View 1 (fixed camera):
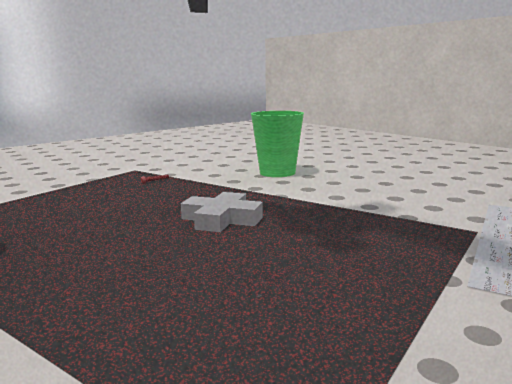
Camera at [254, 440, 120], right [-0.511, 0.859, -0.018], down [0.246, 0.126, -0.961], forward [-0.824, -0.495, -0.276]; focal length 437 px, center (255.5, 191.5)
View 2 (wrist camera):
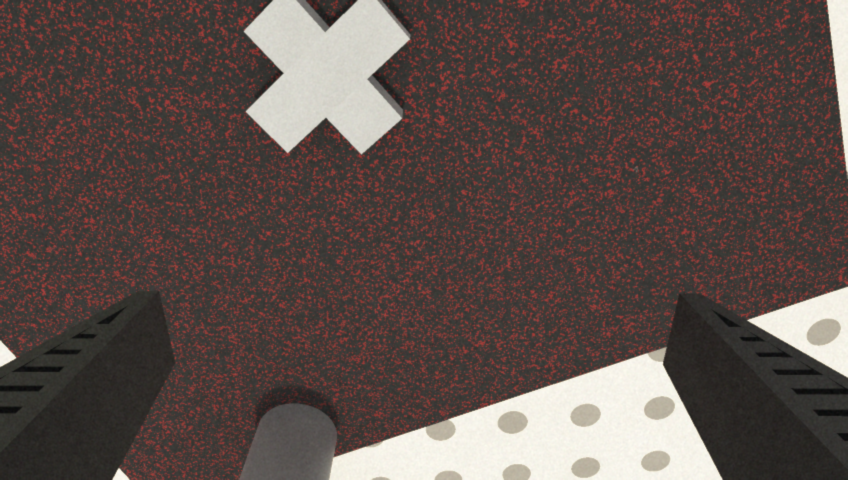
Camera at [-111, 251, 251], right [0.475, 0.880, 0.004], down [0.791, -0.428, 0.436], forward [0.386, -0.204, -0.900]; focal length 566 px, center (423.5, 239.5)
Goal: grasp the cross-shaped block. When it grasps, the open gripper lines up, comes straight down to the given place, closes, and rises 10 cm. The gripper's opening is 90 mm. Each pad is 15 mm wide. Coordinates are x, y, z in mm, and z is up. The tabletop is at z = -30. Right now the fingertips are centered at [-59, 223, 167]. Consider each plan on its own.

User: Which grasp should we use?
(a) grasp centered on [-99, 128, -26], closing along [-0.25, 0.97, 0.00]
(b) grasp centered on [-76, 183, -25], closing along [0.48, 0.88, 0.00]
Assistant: (b)

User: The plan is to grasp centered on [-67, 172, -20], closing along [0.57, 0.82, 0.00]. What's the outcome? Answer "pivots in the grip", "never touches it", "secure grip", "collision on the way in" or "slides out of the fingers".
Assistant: slides out of the fingers

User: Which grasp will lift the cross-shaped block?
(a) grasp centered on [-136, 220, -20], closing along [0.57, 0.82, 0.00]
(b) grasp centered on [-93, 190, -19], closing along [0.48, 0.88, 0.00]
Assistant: (b)

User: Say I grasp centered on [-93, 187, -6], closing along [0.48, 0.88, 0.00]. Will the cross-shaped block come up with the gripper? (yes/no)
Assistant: no

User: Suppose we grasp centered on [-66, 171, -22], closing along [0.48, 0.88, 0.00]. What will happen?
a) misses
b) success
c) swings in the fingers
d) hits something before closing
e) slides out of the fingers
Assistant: e

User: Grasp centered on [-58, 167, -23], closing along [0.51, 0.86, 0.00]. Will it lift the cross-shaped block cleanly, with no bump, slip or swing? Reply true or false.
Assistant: false

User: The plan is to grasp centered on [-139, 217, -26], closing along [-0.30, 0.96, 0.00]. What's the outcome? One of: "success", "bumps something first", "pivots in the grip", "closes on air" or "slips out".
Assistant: bumps something first

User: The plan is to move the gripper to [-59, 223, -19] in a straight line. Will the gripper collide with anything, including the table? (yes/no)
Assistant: yes

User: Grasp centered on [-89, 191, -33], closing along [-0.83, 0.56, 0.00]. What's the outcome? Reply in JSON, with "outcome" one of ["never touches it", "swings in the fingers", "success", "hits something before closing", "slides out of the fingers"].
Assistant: {"outcome": "hits something before closing"}

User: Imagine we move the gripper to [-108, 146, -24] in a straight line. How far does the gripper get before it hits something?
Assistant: About 201 mm

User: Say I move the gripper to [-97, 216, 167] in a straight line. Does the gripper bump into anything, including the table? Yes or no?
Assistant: No
